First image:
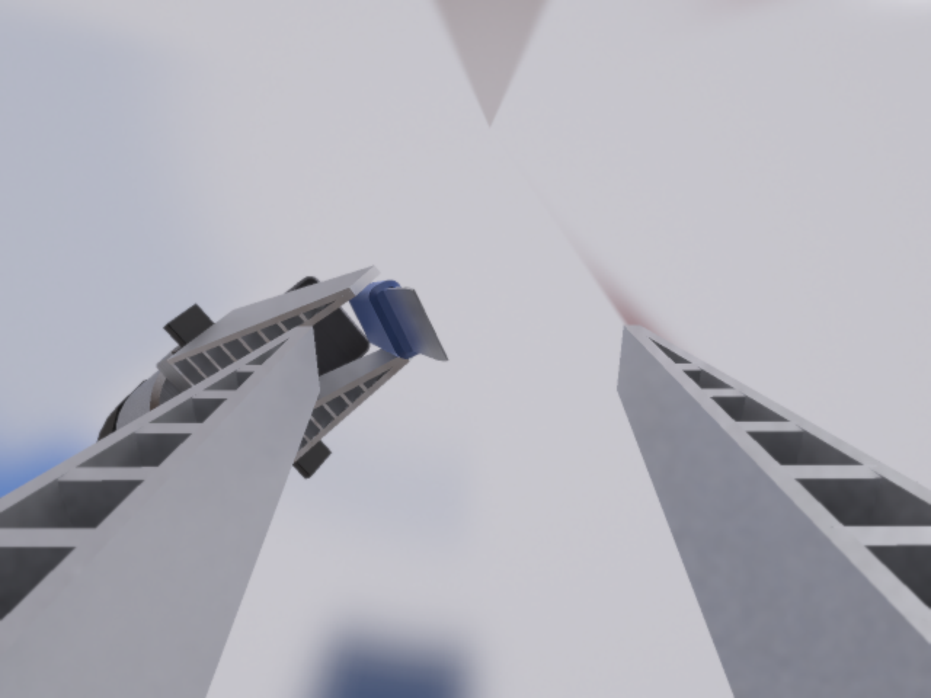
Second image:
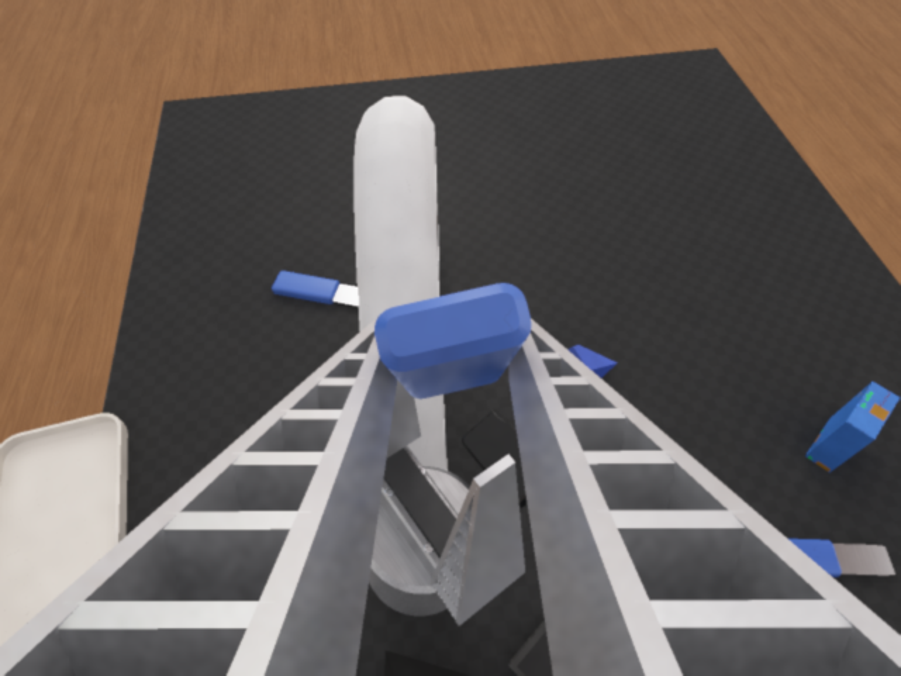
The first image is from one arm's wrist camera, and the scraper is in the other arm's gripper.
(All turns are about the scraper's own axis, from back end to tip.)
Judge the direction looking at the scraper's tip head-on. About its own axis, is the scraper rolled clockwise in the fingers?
Yes

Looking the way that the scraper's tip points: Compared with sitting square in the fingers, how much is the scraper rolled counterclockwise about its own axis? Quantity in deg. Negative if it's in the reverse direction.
12.7

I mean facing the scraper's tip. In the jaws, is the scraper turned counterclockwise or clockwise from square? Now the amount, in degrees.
Clockwise, 12.7°

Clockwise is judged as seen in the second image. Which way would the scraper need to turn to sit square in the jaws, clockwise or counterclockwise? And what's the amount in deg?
Clockwise, 12.7°
